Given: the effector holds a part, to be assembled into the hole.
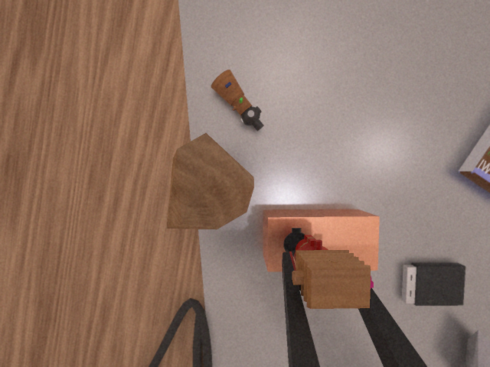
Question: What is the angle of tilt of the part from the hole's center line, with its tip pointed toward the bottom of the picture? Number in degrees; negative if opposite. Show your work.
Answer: Tip at x=307, y=249
50 mm back along its center line: x=338, y=286
If it were straight, that would be at x=338, y=286
The difference has a component of 0.0 px toward the top of the picture
At about 2.37 px/mm, that's 0.0 / 2.37 = 0.0 mm
Its rear end leans asin(0.0 / 50) = 0° that way
Final answer: 0

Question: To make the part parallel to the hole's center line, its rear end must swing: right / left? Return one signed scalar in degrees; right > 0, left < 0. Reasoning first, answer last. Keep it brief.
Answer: Tip at x=307, y=249
50 mm back along its center line: x=338, y=286
If it were straight, that would be at x=338, y=286
The difference has a component of 0.0 px left
At about 2.42 px/mm, that's 0.0 / 2.42 = 0.0 mm
Its rear end leans asin(0.0 / 50) = 0° that way
Final answer: 0
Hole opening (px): x=296, y=244
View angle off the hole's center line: 20°
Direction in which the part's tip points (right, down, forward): [-0.02, -0.07, 1.00]
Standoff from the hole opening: 12.0 mm
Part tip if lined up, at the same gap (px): x=300, y=249
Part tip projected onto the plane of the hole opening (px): x=302, y=244
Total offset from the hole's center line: 3.8 mm
